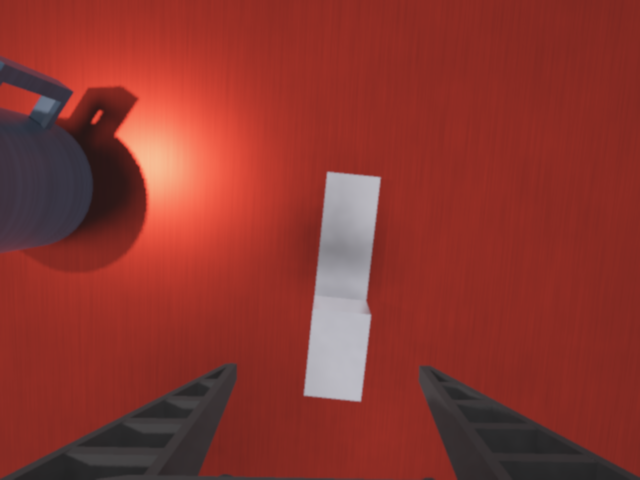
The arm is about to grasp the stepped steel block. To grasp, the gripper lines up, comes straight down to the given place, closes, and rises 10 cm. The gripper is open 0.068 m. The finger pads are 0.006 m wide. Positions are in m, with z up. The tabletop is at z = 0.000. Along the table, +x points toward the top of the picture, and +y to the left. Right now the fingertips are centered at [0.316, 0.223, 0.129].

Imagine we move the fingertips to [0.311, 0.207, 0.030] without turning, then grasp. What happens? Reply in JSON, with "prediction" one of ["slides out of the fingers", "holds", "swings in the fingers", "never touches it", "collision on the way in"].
{"prediction": "holds"}
